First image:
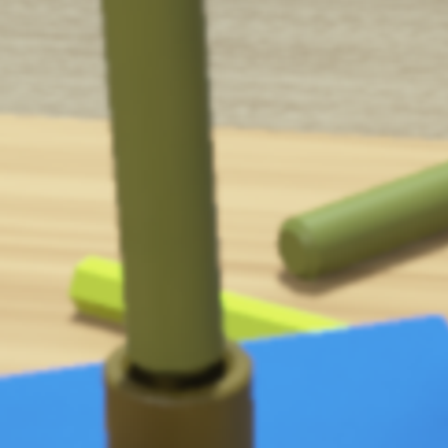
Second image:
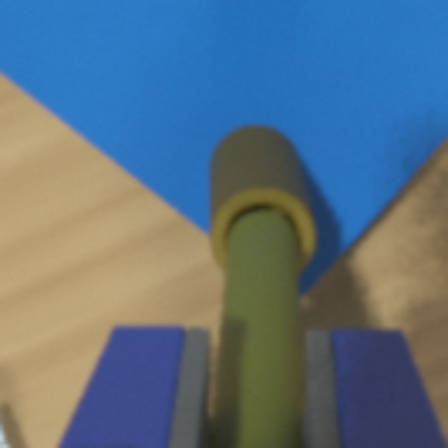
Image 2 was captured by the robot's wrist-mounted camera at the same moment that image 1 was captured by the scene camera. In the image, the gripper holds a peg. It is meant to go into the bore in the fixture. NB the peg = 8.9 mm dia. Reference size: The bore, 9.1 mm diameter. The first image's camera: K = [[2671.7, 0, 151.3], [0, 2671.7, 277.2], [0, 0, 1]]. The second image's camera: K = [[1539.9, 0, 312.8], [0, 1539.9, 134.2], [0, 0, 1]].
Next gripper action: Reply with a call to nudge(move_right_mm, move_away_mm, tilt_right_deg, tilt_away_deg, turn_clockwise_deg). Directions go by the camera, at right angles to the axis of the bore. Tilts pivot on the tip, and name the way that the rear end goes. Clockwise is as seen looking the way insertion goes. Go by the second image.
nudge(0.1, -0.1, 3, 1, 0)
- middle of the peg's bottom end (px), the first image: [177, 360]
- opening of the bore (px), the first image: [178, 363]
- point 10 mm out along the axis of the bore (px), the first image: [175, 264]
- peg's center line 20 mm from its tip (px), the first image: [163, 155]
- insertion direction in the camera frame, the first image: [0.03, 0.89, 0.46]
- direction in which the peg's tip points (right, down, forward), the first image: [0.06, 0.90, 0.43]
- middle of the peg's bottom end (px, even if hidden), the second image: [262, 240]
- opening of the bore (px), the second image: [262, 239]
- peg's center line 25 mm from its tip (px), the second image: [260, 315]
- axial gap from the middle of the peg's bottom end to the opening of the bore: 0 mm
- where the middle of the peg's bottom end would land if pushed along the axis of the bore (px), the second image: [262, 240]
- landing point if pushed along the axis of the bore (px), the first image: [177, 363]
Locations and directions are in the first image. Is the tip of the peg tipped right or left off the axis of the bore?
right
